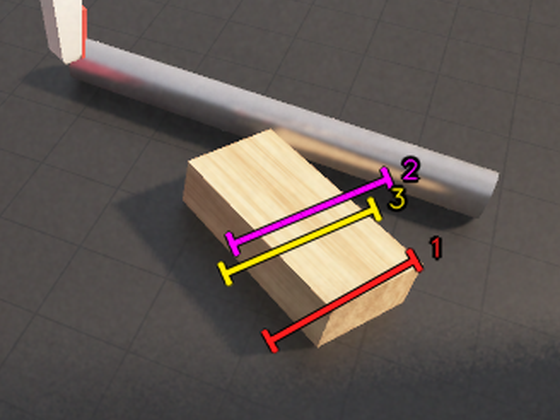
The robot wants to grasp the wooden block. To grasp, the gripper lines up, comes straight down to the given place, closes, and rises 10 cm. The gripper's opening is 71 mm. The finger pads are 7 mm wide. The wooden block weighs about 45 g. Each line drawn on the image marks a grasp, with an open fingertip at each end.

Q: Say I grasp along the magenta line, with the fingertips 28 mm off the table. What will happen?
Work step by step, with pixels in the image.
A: Open fingertips: [232, 244] and [387, 179]
Way in: clear.
Between the pads: nothing. They close 6 mm short of it.
Answer: The fingers miss it, and close on air.
